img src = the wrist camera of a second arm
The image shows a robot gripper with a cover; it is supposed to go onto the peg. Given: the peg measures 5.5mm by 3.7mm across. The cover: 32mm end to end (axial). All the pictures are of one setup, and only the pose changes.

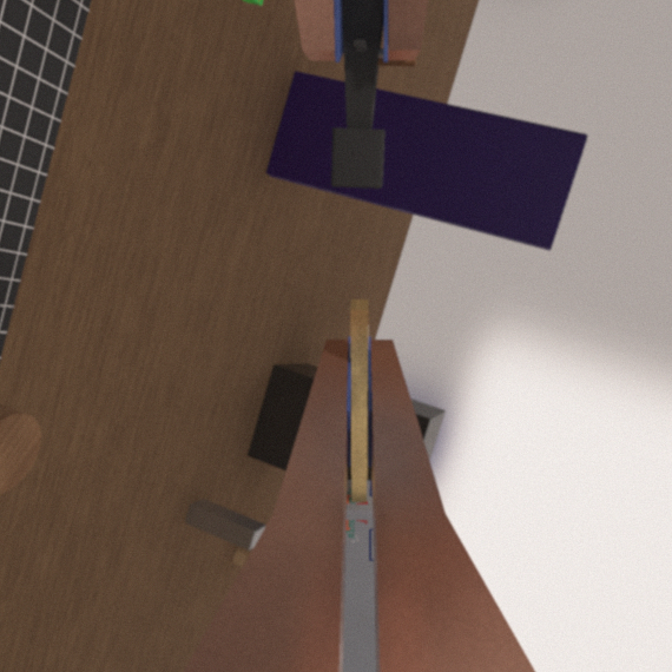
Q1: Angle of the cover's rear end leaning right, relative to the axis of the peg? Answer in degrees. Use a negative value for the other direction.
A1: +2.1
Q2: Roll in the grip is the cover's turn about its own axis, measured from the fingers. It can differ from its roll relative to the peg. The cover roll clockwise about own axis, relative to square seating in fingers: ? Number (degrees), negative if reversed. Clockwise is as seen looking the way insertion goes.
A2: -0.3
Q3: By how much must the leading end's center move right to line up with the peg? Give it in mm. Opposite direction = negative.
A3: +0.5
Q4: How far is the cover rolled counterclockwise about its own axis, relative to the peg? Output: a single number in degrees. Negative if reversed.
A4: -1.6
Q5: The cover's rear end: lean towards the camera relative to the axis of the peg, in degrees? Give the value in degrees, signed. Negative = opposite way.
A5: -12.5
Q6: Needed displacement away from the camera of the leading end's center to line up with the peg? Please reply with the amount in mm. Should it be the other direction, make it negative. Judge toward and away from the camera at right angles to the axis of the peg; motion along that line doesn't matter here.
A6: +11.2
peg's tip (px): x=359, y=304
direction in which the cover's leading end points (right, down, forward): [-0.04, 0.96, 0.29]

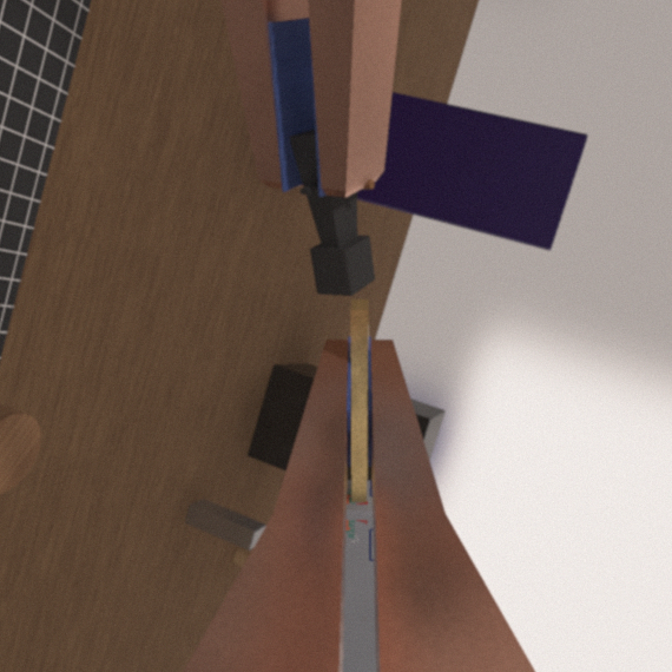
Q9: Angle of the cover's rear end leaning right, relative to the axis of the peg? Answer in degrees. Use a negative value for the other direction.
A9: -7.5
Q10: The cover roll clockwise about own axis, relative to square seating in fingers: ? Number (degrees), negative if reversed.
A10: 0.0
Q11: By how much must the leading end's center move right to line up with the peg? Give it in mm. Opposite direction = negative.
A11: +2.8
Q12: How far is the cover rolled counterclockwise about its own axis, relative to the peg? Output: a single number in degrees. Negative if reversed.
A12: -27.2
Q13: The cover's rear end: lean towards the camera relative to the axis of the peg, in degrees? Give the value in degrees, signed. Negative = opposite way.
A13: -5.2
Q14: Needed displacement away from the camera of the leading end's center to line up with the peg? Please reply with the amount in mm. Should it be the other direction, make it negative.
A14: +1.4
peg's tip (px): x=359, y=304
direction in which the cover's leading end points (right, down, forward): [0.13, 0.90, 0.41]

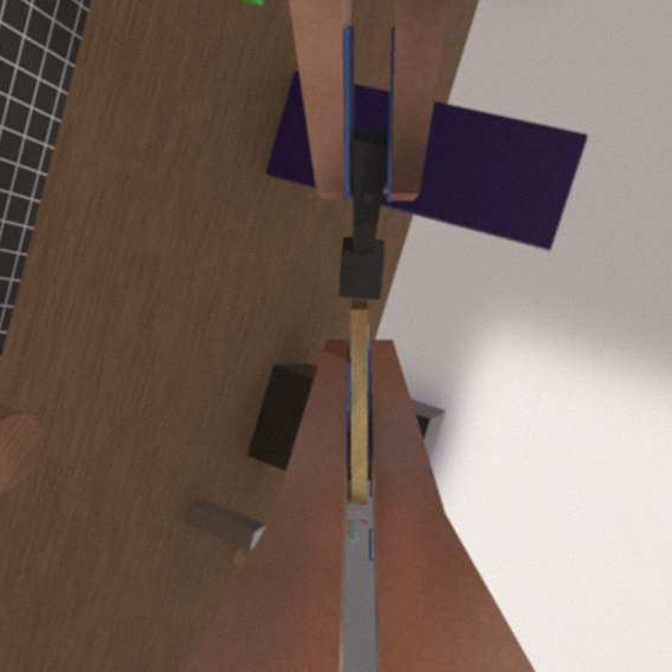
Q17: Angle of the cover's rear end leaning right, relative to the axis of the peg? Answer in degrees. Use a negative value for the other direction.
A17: +3.9
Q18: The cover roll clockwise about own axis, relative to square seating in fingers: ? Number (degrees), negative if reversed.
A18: -3.2
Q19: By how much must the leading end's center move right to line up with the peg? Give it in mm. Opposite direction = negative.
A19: 0.0
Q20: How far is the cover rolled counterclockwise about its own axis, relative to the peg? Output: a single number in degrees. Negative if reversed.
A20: +0.6
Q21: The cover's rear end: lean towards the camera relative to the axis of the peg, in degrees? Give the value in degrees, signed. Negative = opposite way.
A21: -0.1
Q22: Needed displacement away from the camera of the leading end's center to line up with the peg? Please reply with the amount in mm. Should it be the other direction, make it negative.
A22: -1.1
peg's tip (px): x=359, y=304
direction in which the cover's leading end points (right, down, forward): [-0.07, 0.87, 0.49]

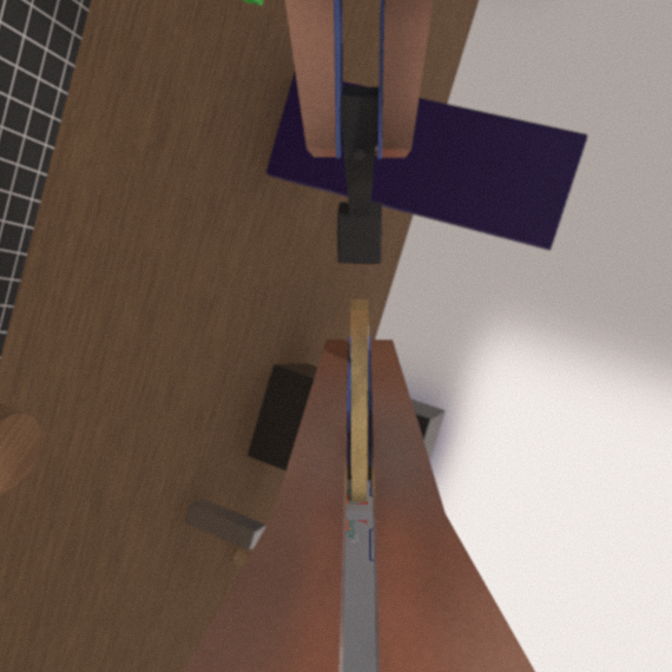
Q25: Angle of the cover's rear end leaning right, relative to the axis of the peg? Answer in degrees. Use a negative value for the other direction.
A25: 0.0
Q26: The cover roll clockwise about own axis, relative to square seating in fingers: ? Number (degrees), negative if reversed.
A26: 0.0
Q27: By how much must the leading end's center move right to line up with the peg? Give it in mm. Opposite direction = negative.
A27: 0.0
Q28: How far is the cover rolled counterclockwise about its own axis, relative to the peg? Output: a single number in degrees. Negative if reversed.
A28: 0.0
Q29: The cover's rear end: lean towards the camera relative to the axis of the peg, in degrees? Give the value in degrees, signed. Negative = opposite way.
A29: 0.0
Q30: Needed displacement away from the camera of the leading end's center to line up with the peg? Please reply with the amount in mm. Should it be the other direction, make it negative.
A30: 0.0
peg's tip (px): x=359, y=304
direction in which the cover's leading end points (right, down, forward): [0.00, 0.87, 0.49]

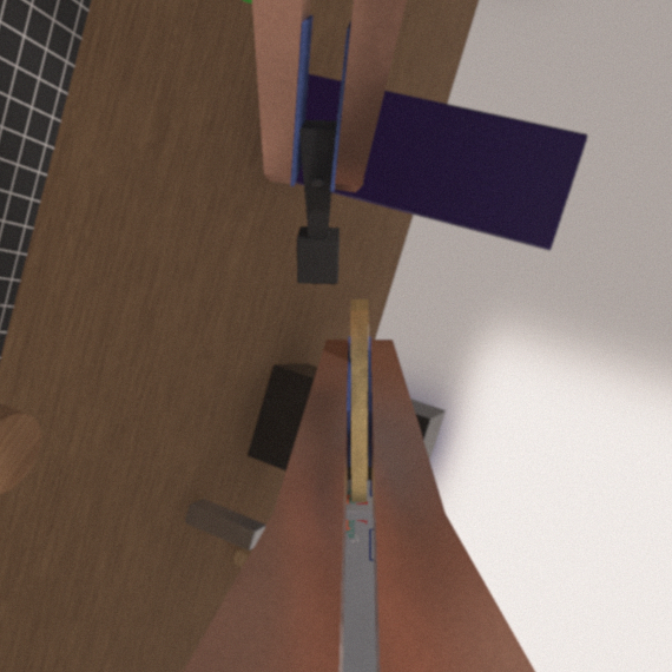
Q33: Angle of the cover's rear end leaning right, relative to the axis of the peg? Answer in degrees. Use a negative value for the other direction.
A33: +1.9
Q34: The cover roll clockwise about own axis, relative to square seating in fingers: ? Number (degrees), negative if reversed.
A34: -1.2
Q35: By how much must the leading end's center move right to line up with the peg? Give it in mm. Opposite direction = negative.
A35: +9.0
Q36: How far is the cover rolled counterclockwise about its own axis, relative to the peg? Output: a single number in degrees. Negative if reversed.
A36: +1.7
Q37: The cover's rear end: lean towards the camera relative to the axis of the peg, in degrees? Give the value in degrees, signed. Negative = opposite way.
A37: -2.7
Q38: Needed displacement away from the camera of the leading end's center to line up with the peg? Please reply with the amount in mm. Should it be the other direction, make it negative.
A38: -6.6
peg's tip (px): x=359, y=304
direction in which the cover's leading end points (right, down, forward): [-0.03, 0.89, 0.45]

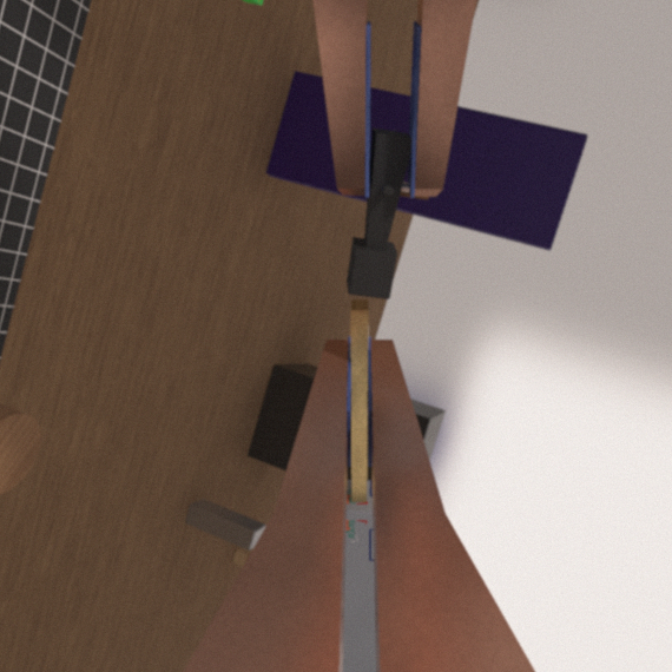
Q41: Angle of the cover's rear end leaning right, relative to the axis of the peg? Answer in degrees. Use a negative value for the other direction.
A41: +8.2
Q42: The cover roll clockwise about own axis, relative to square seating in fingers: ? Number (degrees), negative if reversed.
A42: -4.1
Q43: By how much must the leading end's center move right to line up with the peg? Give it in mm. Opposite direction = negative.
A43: -1.7
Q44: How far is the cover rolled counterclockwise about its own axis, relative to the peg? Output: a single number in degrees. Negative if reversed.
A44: +3.6
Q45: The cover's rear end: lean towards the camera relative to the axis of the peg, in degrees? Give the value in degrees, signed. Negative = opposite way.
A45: -6.9
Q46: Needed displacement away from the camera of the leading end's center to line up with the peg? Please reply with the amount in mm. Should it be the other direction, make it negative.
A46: +1.2
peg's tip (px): x=359, y=304
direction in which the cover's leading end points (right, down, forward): [-0.15, 0.91, 0.38]

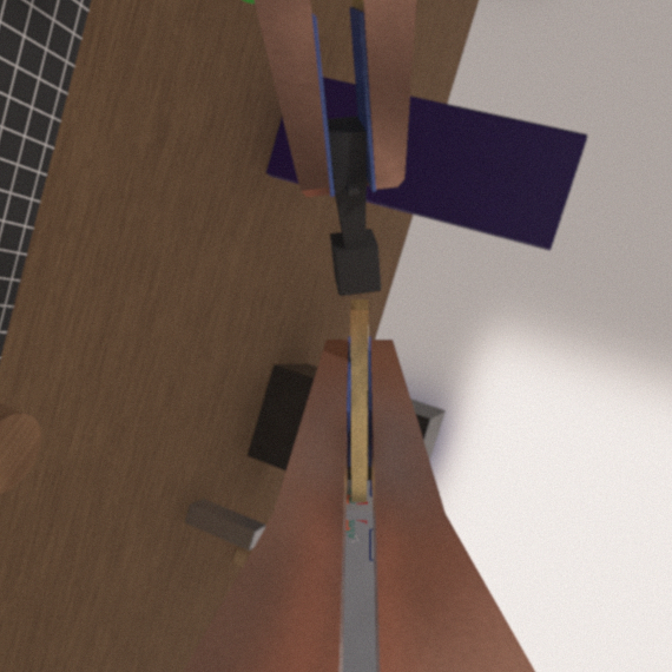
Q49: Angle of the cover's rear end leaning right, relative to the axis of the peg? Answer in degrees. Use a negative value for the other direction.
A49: -4.7
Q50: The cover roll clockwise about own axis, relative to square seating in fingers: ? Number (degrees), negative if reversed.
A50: 0.0
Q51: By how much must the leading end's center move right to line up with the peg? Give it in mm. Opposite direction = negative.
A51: +0.5
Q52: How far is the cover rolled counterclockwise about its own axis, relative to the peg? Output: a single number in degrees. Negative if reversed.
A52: +8.3
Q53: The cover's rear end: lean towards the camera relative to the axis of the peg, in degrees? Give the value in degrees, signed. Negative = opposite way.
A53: +1.8
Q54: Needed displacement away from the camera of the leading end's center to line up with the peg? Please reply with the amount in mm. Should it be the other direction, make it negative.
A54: +3.1
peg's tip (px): x=359, y=304
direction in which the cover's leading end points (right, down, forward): [0.08, 0.85, 0.52]

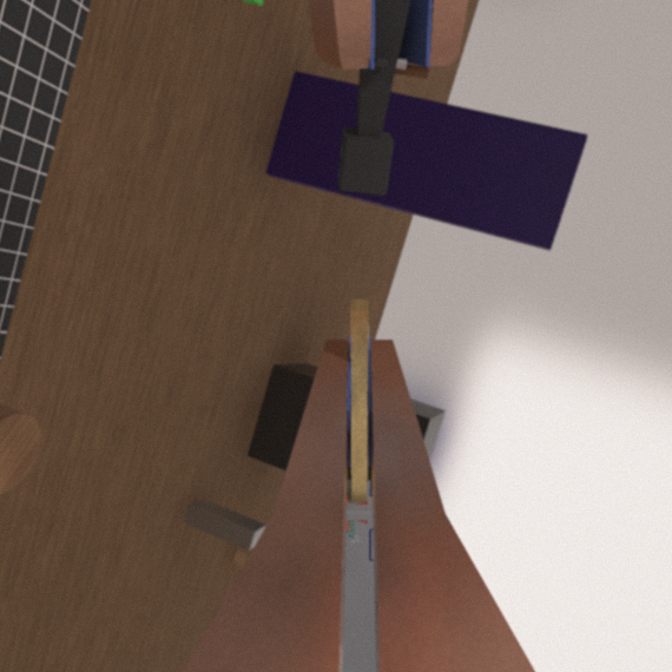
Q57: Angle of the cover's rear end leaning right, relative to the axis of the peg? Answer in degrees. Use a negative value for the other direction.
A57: +7.2
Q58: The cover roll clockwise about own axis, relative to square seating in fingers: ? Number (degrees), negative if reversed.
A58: +15.8
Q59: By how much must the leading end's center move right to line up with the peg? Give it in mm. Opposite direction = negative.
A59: -0.2
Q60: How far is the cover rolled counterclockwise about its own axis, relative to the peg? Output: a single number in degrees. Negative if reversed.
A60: +3.7
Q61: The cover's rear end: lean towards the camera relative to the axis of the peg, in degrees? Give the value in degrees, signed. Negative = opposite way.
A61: -2.2
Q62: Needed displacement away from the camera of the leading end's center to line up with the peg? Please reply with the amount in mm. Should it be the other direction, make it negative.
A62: +5.4
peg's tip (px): x=359, y=304
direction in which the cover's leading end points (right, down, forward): [-0.13, 0.88, 0.45]
